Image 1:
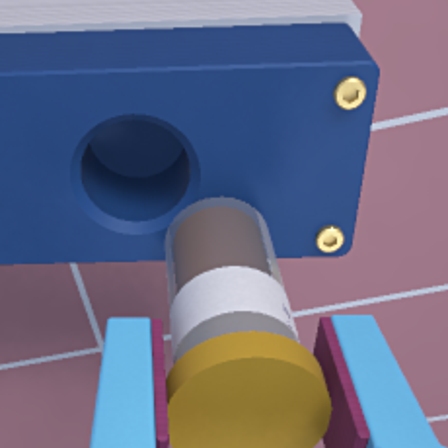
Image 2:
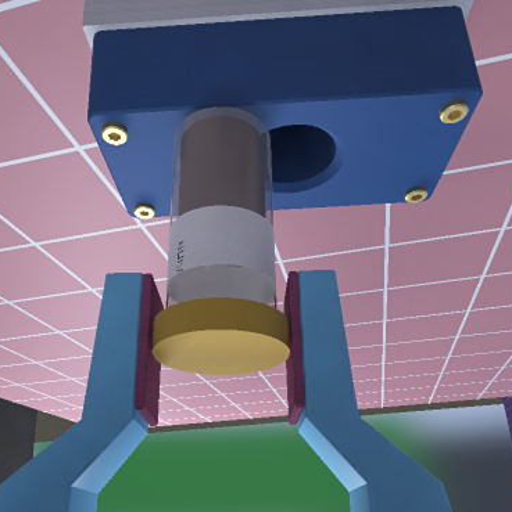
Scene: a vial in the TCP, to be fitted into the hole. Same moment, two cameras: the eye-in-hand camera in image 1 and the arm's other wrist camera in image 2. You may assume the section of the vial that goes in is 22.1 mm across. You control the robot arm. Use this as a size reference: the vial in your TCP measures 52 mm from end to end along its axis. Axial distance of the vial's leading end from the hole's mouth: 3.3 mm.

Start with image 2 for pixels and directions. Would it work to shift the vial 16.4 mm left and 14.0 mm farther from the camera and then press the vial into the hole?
No. That move goes the wrong way. Shift the vial 16.4 mm right and 14.0 mm farther from the camera. Then guide it straight in.
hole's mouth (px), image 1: (135, 177)
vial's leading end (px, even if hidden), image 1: (216, 241)
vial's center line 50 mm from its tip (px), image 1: (245, 410)
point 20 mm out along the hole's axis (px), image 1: (133, 227)
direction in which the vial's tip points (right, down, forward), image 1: [-0.02, -0.64, 0.77]
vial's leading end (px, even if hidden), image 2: (222, 140)
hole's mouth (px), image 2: (291, 162)
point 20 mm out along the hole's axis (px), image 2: (297, 230)
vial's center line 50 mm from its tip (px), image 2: (221, 344)
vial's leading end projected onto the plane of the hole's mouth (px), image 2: (221, 128)
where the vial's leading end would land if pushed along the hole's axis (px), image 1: (215, 233)
